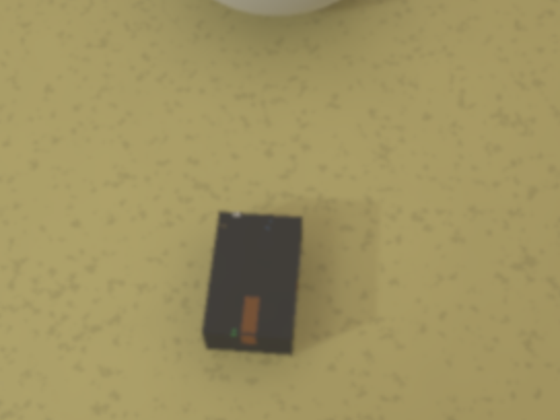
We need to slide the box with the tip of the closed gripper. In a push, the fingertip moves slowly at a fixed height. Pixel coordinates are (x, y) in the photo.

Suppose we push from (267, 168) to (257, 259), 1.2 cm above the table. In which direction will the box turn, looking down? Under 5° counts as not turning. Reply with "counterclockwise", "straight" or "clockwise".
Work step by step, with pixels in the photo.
In the photo, it goes mostly down.
The center of mass is at (254, 282).
The push's line passes through the center of mass.
Pushing down, through the center of mass, slides it with almost no turn.
Answer: straight
